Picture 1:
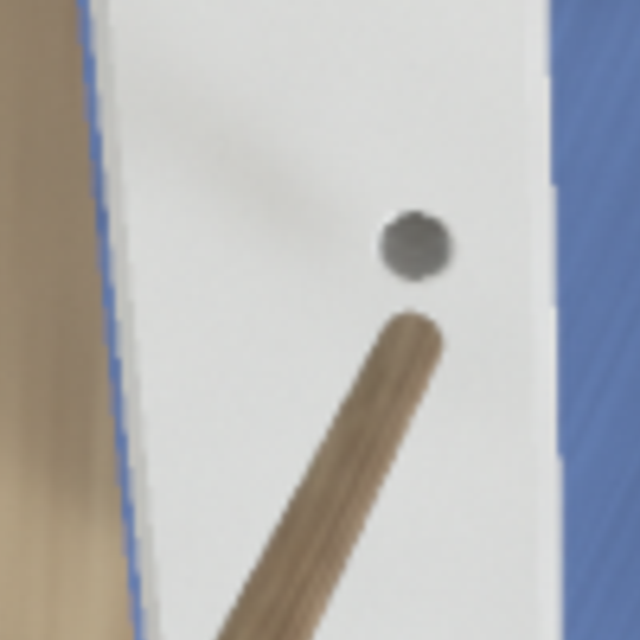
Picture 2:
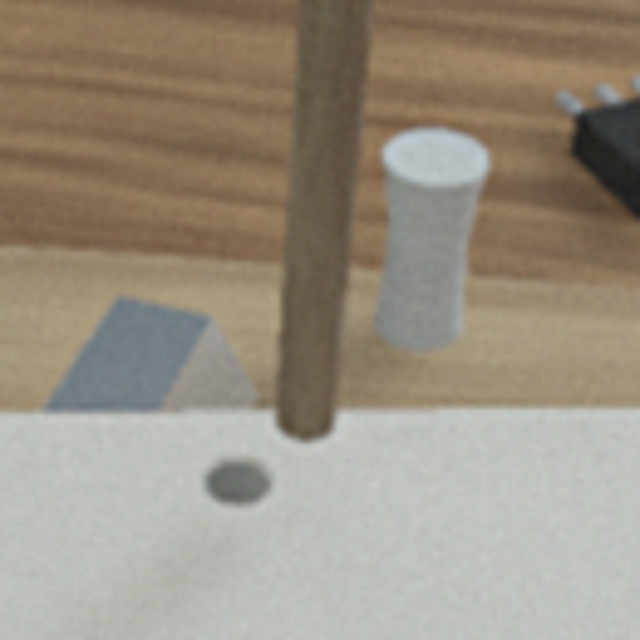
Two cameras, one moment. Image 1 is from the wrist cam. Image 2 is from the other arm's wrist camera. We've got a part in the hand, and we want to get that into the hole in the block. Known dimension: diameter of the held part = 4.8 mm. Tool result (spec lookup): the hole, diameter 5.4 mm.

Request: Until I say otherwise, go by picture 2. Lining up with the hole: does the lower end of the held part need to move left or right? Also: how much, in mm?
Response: left, 5.1 mm

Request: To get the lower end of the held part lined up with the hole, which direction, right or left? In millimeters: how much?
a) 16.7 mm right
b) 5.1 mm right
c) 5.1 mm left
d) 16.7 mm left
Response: c
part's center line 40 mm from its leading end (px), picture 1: (289, 589)
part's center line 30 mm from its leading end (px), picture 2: (328, 103)
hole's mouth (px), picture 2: (237, 479)
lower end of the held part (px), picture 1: (411, 342)
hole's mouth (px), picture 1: (414, 248)
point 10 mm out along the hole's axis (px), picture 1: (408, 293)
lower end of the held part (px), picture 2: (305, 419)
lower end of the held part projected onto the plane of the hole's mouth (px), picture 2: (301, 480)
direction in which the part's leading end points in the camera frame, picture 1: [0.23, -0.29, 0.93]

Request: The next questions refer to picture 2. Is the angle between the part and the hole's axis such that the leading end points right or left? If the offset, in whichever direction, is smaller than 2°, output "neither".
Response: neither

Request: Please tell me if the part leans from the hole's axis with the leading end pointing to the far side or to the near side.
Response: far side

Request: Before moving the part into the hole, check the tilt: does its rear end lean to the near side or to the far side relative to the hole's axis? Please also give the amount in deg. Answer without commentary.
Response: near side, 7°
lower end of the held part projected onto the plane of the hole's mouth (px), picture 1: (415, 313)

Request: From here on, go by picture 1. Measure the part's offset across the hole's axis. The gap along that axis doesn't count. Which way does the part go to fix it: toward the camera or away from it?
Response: Toward the camera, 5.0 mm.

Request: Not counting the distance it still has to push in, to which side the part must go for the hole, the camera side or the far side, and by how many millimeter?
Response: To the camera side, 5.0 mm.
